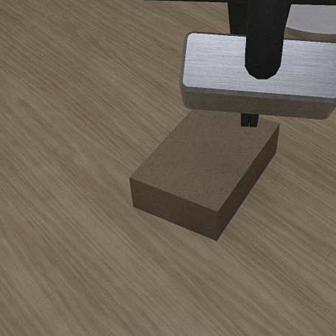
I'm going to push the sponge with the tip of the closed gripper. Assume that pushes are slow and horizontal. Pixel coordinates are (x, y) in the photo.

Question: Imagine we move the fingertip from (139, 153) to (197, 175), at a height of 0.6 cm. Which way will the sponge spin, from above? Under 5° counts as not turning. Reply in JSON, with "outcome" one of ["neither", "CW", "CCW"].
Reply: {"outcome": "CCW"}
